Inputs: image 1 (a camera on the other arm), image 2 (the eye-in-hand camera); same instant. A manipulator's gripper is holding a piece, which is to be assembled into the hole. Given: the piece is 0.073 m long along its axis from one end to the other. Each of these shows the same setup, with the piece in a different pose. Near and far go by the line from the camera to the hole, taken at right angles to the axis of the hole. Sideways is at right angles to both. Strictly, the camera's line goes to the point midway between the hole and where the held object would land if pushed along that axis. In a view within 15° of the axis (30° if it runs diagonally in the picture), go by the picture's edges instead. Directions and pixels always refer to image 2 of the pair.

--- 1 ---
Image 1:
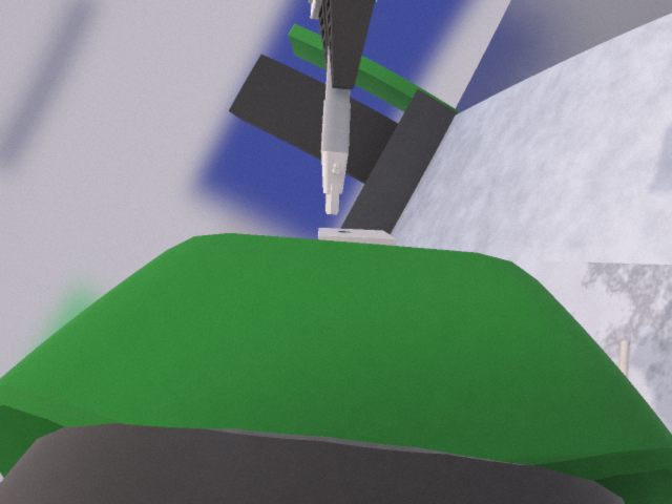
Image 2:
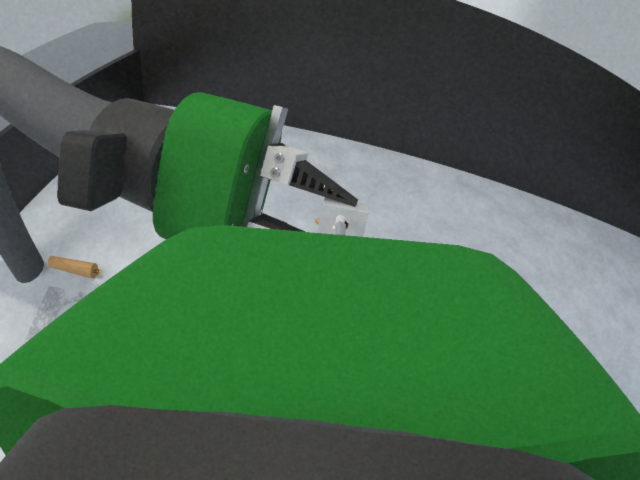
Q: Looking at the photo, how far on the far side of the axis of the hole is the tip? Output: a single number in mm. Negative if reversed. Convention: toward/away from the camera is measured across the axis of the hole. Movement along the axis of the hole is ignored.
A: -5.0

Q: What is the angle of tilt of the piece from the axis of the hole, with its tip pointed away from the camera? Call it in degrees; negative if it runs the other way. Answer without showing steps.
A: -0.2

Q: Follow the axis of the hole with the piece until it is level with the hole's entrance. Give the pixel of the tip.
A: (340, 215)

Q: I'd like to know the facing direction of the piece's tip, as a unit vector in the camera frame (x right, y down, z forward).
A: [0.06, -0.32, 0.94]

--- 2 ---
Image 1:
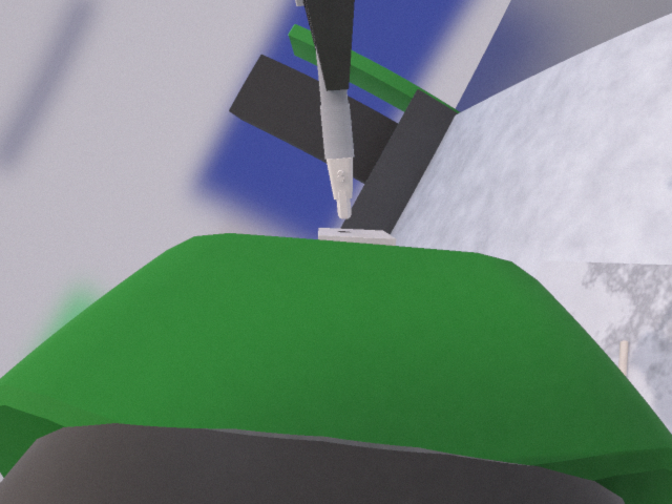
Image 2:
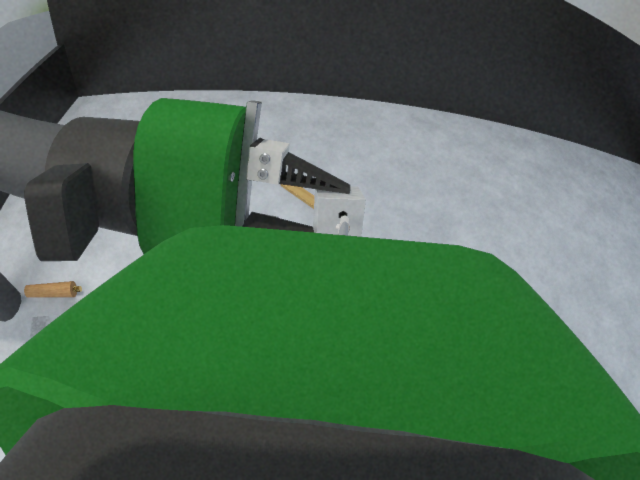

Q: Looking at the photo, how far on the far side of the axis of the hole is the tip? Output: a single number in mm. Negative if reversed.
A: 0.0

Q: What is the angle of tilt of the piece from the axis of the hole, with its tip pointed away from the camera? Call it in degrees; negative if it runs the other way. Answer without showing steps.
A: 12.7

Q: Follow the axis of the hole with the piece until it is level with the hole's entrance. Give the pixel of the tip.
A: (342, 215)

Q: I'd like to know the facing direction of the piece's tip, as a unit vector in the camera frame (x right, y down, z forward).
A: [0.09, -0.32, 0.94]

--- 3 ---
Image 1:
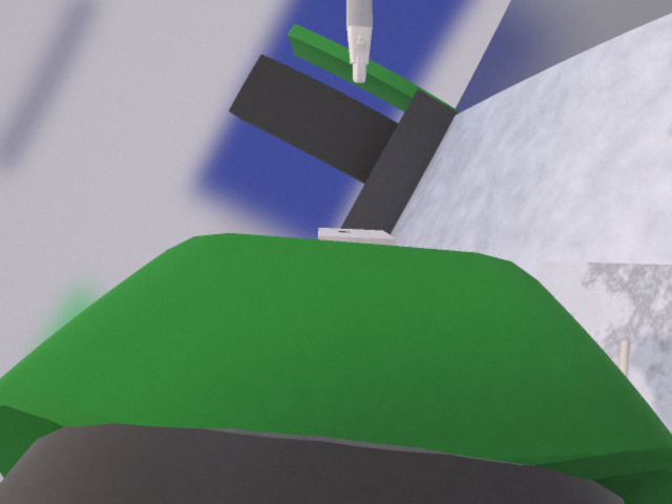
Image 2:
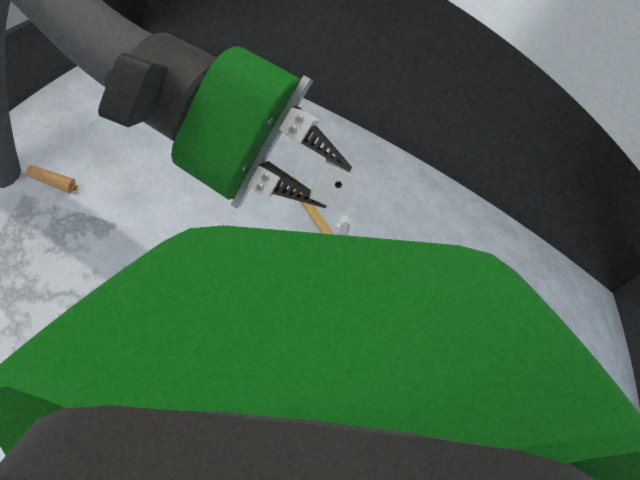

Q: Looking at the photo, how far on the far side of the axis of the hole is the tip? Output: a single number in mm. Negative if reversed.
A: 3.6

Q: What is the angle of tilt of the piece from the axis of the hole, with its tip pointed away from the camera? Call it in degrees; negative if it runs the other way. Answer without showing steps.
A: 6.0

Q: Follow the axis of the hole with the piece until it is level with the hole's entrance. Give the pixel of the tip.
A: (339, 190)

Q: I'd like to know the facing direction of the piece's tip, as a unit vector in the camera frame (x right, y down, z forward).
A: [0.09, -0.32, 0.94]

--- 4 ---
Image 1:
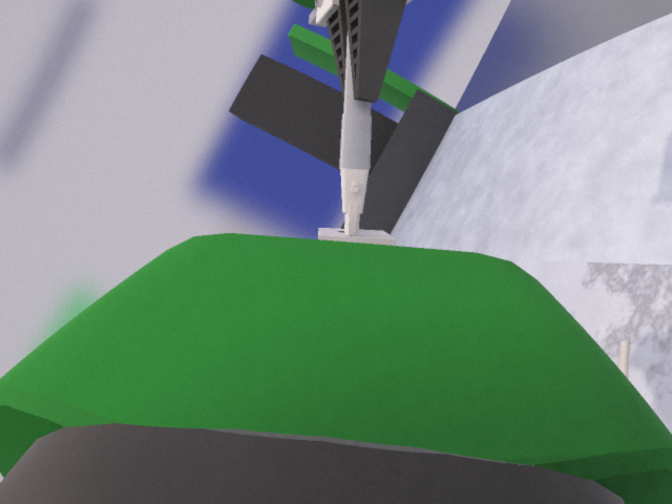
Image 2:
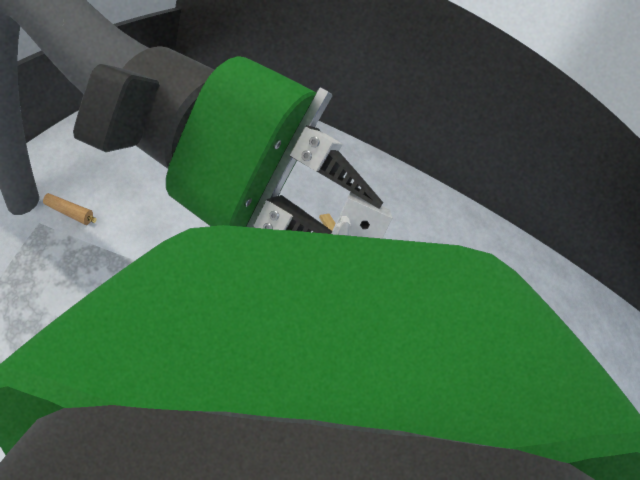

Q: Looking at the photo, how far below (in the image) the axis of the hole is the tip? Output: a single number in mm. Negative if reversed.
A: -2.5

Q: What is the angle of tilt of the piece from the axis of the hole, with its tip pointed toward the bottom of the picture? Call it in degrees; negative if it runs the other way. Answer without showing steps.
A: -0.8

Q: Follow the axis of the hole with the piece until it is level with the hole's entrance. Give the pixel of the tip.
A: (344, 219)

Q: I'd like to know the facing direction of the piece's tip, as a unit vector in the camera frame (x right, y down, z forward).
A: [0.09, -0.32, 0.94]

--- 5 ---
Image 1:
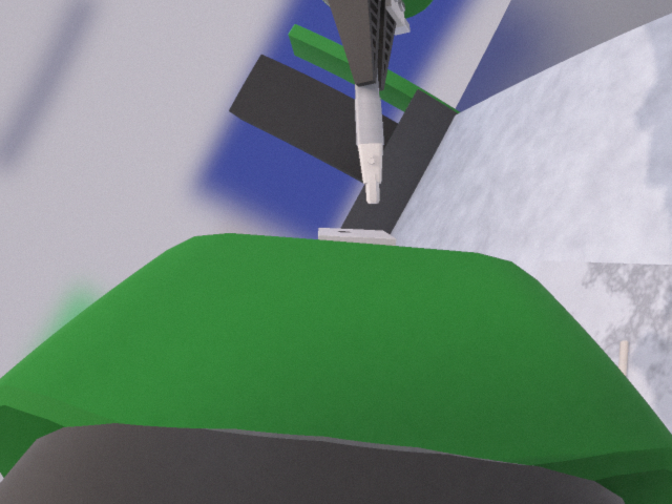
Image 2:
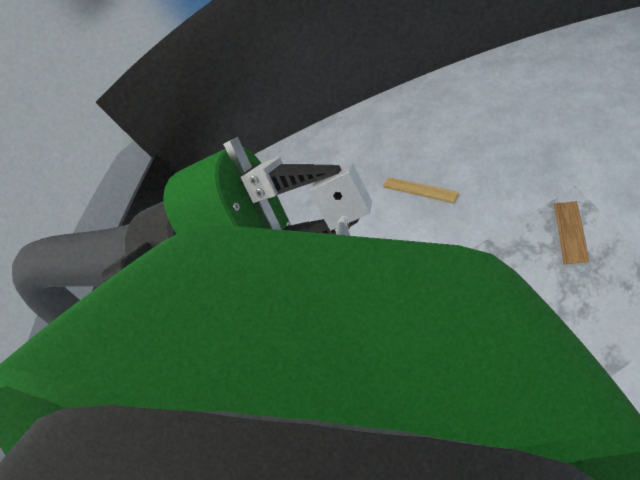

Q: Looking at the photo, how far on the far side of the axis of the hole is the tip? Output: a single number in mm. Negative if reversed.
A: 6.6

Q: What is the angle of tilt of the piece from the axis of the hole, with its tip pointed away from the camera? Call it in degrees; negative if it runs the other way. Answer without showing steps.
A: 9.2

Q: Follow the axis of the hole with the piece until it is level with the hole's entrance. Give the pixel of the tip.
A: (346, 211)

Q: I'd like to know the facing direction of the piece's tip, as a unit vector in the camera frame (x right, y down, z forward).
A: [0.09, -0.32, 0.94]

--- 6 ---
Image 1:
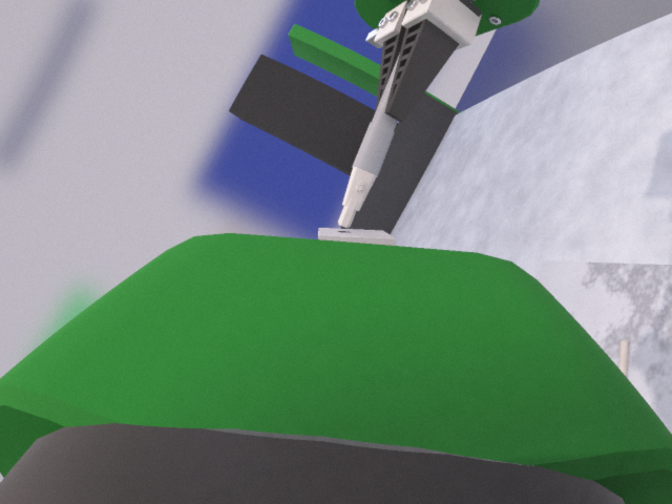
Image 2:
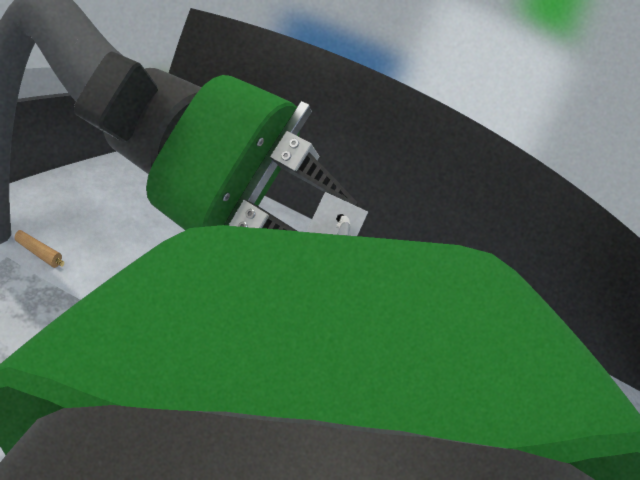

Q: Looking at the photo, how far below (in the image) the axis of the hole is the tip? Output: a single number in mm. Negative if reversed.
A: 0.5

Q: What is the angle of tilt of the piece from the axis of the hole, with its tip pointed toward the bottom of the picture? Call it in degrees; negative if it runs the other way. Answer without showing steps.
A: -19.4

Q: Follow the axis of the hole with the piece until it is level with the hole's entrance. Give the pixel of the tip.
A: (344, 219)

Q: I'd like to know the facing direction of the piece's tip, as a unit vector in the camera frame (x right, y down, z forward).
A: [0.09, -0.32, 0.94]
